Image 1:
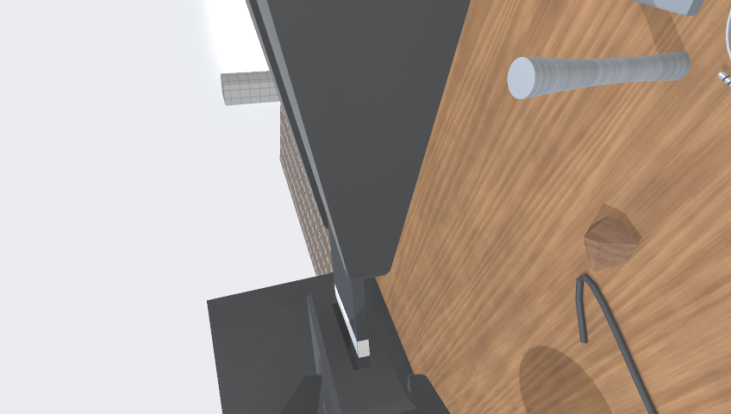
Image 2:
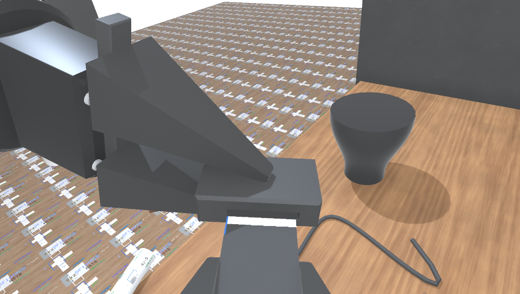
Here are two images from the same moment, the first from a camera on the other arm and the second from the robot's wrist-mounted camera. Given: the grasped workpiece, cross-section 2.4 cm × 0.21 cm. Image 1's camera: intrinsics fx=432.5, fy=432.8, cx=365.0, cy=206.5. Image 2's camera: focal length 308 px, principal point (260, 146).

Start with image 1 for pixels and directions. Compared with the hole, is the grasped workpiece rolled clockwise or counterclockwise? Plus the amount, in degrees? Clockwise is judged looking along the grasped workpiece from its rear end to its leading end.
0°
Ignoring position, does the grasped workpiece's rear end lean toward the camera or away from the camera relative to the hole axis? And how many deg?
0°
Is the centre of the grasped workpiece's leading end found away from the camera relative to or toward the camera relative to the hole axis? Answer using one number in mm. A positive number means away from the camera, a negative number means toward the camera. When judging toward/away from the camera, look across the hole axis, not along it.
-1
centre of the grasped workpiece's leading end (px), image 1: (350, 323)
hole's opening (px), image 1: (350, 330)
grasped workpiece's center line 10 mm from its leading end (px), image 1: (346, 279)
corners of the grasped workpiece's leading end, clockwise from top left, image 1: (335, 297), (344, 295), (369, 356), (358, 358)
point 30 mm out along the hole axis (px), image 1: (336, 191)
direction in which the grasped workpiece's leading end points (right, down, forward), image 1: [0.08, 0.95, 0.29]
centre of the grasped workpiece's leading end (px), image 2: (261, 219)
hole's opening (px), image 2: (263, 214)
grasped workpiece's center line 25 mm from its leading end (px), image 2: (258, 287)
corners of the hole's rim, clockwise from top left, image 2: (227, 209), (299, 213), (298, 219), (227, 216)
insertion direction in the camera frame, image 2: [0.04, -0.58, 0.82]
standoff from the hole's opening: 2 mm
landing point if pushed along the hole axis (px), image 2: (261, 215)
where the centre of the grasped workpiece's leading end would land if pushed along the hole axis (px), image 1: (351, 331)
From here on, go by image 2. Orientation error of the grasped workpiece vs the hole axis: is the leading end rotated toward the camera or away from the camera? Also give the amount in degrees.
0°
